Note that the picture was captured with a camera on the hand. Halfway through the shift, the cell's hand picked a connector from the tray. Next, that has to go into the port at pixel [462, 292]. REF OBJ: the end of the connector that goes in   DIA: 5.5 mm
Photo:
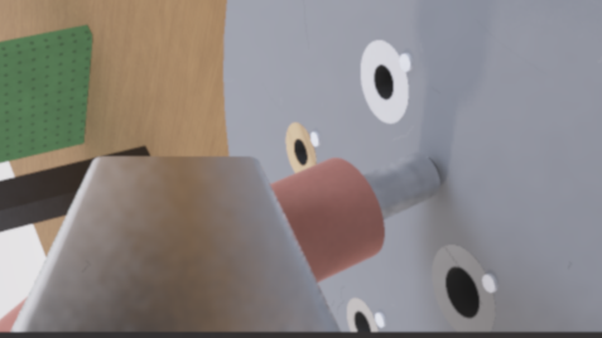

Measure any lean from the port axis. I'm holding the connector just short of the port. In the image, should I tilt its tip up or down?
Down
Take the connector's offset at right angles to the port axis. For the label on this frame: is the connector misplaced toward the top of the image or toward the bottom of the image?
Top
